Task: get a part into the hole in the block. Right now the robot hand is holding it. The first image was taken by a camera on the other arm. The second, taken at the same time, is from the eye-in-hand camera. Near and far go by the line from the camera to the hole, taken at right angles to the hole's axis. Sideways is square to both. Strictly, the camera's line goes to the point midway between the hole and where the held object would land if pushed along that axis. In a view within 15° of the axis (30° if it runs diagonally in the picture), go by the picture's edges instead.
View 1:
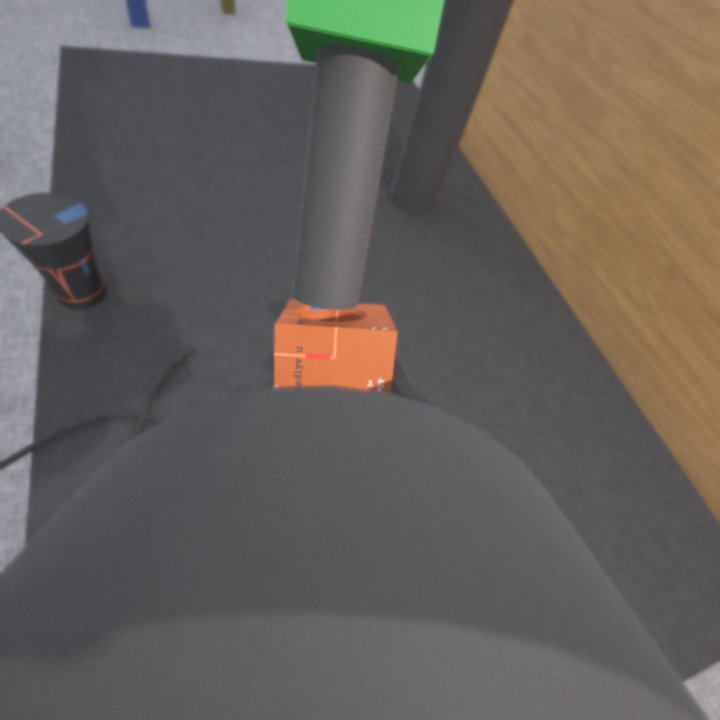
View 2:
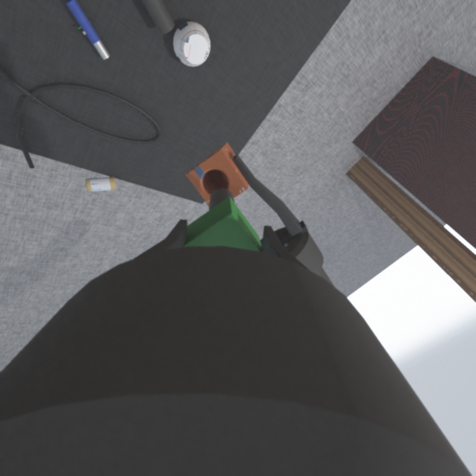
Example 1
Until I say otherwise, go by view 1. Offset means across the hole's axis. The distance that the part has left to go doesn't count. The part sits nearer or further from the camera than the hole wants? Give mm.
Nearer, 14.6 mm.
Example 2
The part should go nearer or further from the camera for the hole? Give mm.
Further, 14.6 mm.
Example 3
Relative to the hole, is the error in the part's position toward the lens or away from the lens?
Toward the lens
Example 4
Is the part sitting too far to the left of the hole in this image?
Yes
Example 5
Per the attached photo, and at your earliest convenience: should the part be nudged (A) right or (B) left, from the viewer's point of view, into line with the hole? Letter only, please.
A
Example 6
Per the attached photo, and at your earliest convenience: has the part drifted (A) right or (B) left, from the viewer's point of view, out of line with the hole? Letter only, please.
B
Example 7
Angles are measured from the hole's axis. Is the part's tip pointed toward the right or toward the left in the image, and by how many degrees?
Toward the left, 5°
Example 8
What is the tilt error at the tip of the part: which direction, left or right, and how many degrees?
Left, 5°
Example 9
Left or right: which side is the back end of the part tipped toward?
Right
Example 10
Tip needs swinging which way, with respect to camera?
Toward the camera.
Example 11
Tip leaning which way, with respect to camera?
Away from the camera.
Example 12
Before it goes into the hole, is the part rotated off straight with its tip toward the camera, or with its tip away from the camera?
It's rotated with its tip away from the camera.
